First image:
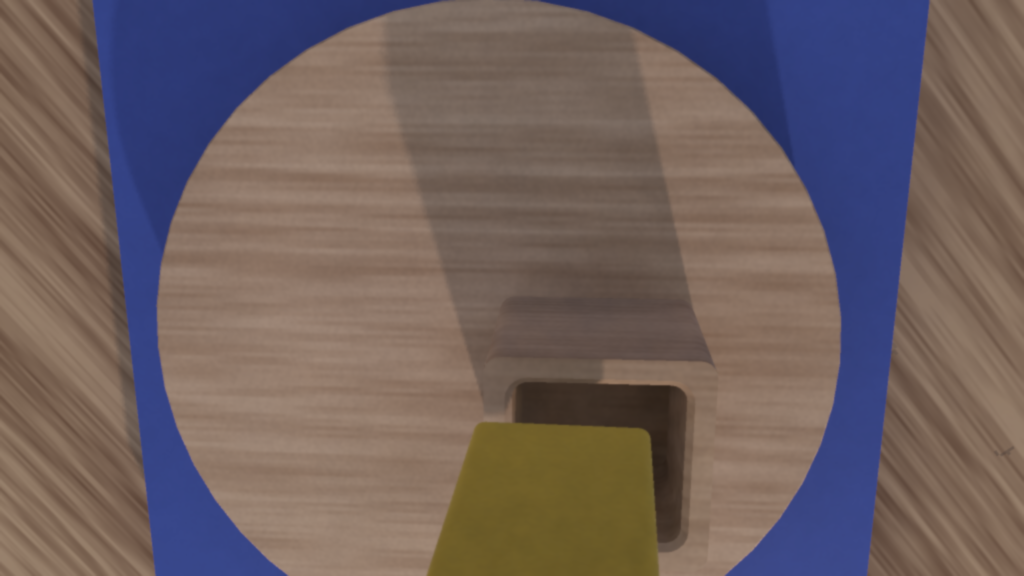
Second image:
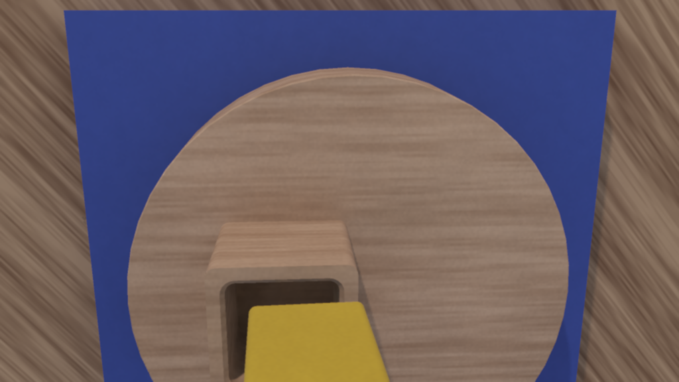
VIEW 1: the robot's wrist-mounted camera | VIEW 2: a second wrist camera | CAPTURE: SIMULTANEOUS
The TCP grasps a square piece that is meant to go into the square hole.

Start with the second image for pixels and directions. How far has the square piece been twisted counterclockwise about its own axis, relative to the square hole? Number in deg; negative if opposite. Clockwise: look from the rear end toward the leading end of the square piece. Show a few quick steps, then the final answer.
Across its leading end, its midline runs from (255, 357) to (358, 351)
Matched to the square hole, that would run from (255, 357) to (358, 351)
So it's rolled about 0°
Answer: 0
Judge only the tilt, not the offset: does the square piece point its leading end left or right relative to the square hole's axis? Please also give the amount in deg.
2 deg left
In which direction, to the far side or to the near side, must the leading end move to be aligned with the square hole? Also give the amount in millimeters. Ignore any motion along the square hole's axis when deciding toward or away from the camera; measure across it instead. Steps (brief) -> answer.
The second image: leading end at (307, 354), square hole at (283, 336)
The first image: leading end at (560, 499), square hole at (597, 467)
Let g be the gap along the axis, d the offset away from the second image's camera, and s the offset to the right in the second image
s ≈ 4.2 mm
In the second image it looks 2.9 mm out along the axis: 0.47 g + 0.88 d - 0.03 s = 2.9
In the first image it looks 3.5 mm out along the axis: 0.43 g - 0.9 d - 0.07 s = 3.5
Solving: g = 7.6 mm, d = -0.6 mm
Answer: 0.6 mm to the far side
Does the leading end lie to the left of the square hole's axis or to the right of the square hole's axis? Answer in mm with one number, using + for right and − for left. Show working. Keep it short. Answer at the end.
Leading end at (307, 354), square hole at (283, 336)
Gap along the axis ≈ 7.5 mm
Pushed straight in, it lands at (306, 333)
Its miss has a component of 23.2 px right
Scale that way ≈ 5.58 px/mm
Offset = 23.2 / 5.58 = 4.2 mm
Answer: +4.2
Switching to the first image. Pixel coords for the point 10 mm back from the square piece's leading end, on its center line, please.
(555, 549)
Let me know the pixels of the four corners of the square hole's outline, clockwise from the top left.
(511, 383), (688, 388), (680, 547), (511, 541)
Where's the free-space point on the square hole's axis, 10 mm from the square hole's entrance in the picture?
(599, 507)
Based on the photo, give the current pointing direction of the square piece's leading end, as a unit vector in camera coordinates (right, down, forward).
[0.10, -0.30, 0.95]
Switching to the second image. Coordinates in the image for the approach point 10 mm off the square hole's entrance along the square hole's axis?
(282, 365)
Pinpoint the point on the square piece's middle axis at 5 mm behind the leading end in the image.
(309, 369)
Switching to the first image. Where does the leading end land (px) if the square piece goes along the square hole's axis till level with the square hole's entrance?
(562, 469)
